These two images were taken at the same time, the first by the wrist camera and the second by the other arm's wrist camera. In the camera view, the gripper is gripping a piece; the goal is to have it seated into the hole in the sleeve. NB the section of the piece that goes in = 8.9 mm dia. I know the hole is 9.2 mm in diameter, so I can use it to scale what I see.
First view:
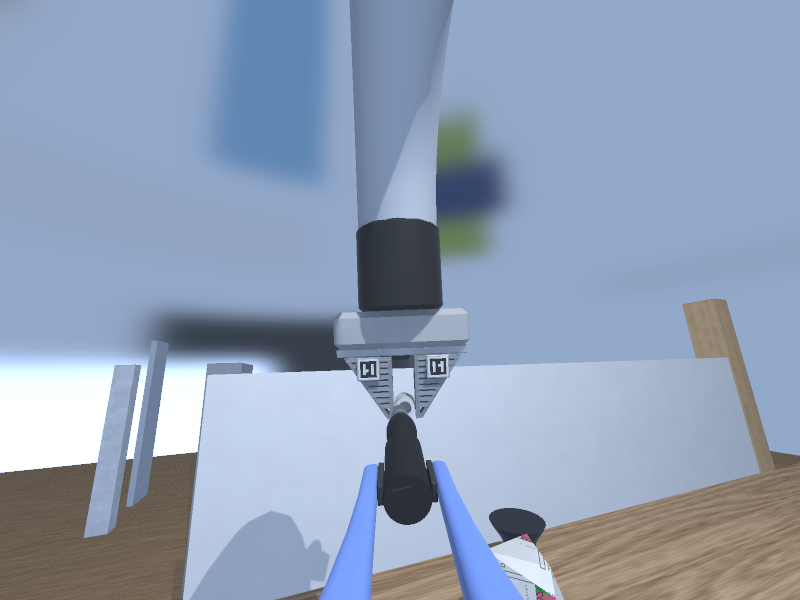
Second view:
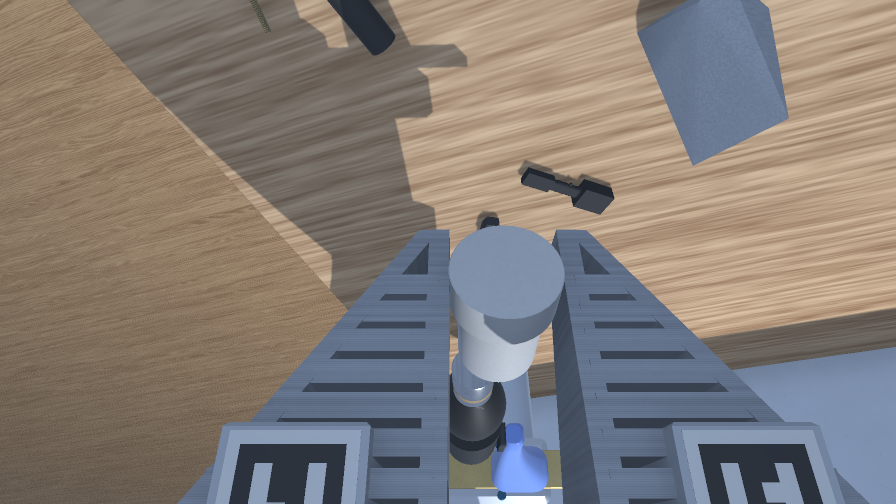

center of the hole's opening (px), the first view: (404, 408)
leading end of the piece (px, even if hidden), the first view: (399, 410)
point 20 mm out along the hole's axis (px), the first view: (405, 412)
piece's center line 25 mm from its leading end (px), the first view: (400, 425)
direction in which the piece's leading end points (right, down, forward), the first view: [-0.03, 0.02, 1.00]
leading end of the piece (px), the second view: (473, 368)
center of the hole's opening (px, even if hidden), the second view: (496, 346)
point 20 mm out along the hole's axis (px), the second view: (490, 390)
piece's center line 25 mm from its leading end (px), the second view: (472, 395)
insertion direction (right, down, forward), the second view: [0.00, -0.62, -0.79]
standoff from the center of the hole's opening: 9.6 mm
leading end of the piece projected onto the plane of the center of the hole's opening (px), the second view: (474, 344)
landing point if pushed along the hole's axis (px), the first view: (399, 408)

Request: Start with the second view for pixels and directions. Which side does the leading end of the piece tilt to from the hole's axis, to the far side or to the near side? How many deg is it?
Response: 11 degrees to the near side

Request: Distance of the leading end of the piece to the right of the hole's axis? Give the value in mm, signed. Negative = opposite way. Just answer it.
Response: -4.0

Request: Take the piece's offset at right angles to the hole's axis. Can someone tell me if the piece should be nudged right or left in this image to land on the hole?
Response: It should be nudged right.

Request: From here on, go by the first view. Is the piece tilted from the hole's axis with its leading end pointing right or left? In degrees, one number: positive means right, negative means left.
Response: -2

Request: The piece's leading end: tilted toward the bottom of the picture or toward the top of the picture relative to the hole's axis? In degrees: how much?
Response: 11 degrees up
